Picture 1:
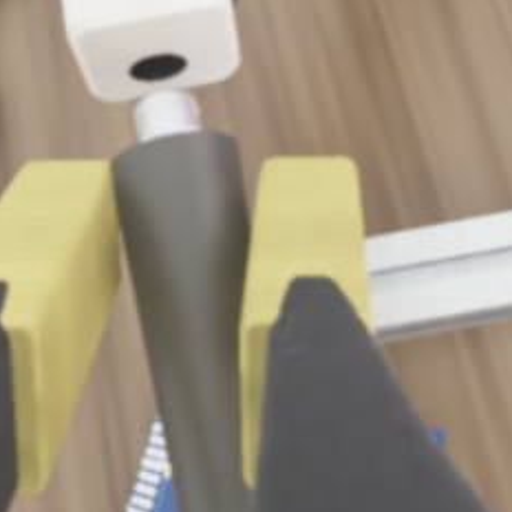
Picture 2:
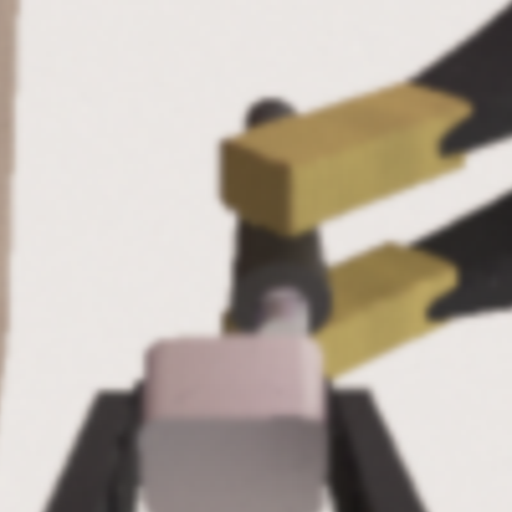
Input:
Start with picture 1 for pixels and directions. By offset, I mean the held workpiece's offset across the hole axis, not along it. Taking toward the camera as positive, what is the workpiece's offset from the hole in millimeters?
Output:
10.2 mm

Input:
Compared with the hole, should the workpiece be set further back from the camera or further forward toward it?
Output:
Further back

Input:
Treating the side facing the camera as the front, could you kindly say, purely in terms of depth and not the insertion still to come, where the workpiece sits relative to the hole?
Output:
In front of it
